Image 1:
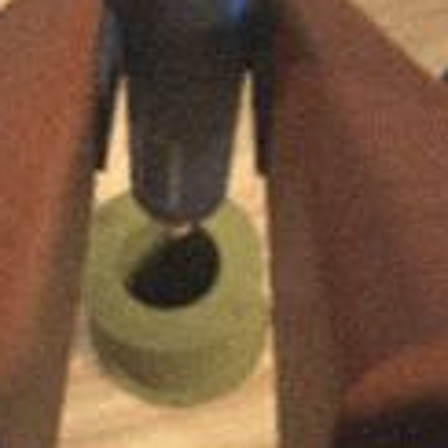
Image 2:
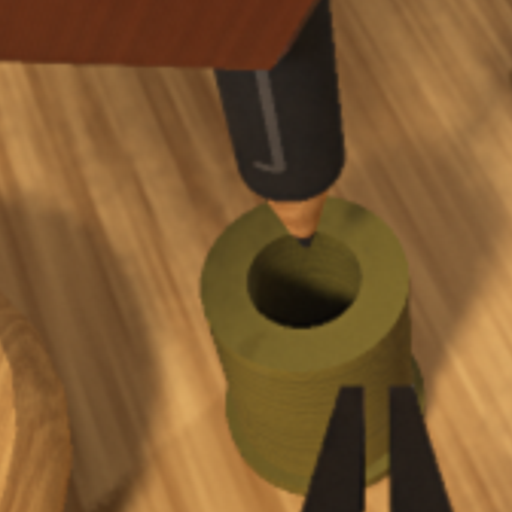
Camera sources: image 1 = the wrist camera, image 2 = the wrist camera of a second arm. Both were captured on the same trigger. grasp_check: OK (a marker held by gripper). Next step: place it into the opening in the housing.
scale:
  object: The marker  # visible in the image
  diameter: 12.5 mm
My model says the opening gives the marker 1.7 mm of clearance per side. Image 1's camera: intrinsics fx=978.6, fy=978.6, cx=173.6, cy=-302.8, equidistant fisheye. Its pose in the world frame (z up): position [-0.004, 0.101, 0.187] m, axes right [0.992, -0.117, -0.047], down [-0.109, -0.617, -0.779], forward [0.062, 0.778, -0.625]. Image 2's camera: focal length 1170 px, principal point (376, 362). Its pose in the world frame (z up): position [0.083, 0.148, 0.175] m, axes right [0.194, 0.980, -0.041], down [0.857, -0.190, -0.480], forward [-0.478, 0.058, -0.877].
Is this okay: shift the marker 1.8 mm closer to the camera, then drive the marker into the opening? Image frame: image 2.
Not yet. That move goes the wrong way. Swing the marker's top 3 degrees farther from the camera, pivoting on its lower end. Move the marker 1.8 mm farther from the camera. Then guide it straight in.
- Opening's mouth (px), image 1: (168, 262)
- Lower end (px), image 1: (176, 232)
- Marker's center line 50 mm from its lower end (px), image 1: (185, 65)
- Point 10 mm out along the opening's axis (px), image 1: (165, 242)
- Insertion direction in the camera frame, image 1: [0.05, 0.78, 0.62]
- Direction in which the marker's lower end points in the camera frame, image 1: [-0.01, 0.78, 0.63]
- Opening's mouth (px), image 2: (304, 279)
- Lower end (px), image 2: (306, 244)
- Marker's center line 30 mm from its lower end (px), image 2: (280, 98)
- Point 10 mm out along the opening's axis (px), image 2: (296, 237)
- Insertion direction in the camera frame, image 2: [0.04, 0.48, 0.88]
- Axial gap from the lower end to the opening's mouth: 10.6 mm
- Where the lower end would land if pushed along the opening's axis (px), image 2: (313, 288)
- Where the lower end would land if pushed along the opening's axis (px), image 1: (179, 255)
